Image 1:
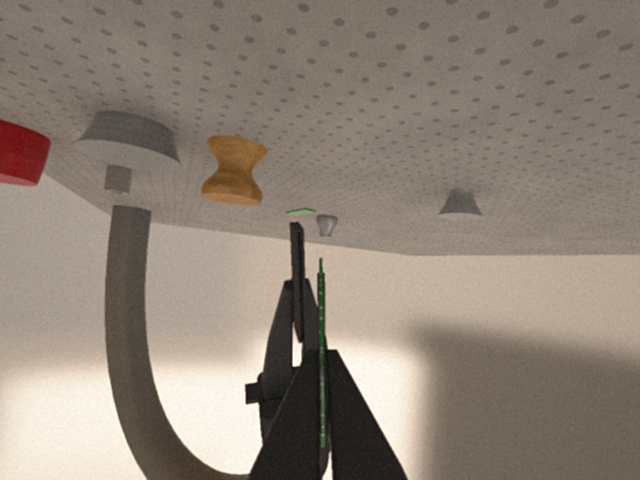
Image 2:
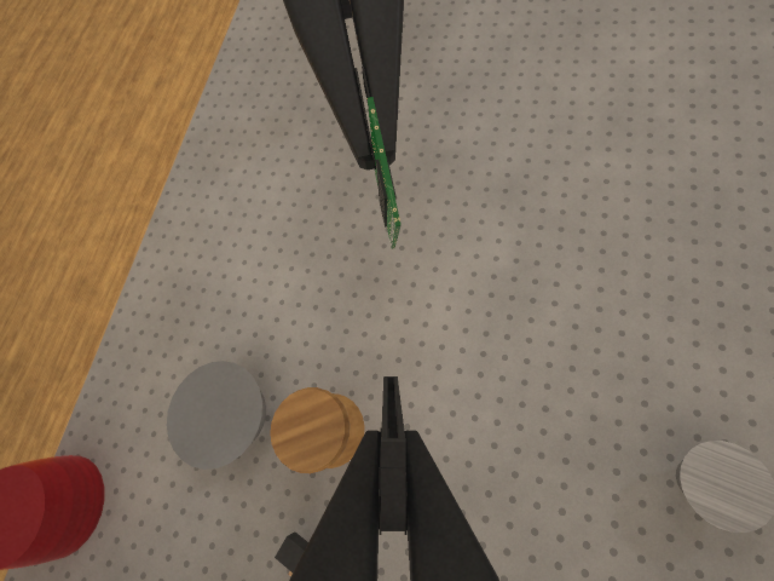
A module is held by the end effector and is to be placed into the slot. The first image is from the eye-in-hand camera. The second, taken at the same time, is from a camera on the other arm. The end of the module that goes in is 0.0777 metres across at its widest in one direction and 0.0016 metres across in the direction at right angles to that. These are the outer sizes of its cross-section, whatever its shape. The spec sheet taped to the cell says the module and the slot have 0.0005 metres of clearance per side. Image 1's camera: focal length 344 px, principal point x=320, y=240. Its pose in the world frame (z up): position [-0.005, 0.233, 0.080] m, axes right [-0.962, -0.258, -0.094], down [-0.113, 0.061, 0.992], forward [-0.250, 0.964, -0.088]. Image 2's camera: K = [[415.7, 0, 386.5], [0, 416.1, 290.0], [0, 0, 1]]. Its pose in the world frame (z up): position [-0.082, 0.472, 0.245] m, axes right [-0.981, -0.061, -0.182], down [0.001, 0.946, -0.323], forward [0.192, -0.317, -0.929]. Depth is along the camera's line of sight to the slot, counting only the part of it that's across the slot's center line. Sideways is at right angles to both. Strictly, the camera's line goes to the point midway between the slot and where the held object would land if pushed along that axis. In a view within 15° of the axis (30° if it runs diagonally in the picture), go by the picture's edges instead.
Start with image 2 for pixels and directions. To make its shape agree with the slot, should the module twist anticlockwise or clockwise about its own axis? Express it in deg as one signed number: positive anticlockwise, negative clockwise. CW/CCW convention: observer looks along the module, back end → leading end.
0.0
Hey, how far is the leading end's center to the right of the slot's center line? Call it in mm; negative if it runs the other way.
1
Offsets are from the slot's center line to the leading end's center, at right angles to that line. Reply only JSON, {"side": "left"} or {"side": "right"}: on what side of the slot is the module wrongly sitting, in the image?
{"side": "right"}
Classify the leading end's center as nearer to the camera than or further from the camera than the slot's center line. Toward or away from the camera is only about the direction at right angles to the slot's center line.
further
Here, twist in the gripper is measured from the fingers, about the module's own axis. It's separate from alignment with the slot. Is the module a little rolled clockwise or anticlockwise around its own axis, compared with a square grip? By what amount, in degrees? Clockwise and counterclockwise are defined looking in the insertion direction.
clockwise, 0.1 degrees
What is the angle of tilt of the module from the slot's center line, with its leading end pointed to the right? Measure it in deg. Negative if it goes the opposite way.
12.5
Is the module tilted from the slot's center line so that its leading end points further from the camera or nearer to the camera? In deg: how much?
further, 1.6 degrees
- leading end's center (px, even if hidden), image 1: x=321, y=328
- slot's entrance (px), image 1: x=301, y=289
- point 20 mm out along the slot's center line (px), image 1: x=306, y=301
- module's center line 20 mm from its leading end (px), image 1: x=322, y=351
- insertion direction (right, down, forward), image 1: [-0.21, -0.26, 0.94]
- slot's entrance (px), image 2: x=391, y=399
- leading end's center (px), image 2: x=395, y=240
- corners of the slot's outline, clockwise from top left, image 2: x=387, y=377, x=393, y=377, x=397, y=436, x=388, y=436
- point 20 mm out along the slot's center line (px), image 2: x=391, y=343
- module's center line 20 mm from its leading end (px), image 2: x=383, y=186
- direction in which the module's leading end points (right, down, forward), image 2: [0.22, 0.98, 0.02]
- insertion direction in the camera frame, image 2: [0.00, 1.00, 0.00]
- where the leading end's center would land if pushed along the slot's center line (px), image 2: x=395, y=397
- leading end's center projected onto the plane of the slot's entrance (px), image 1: x=303, y=285
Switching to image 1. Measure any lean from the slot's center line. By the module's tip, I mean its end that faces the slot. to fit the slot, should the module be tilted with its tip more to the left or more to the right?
left
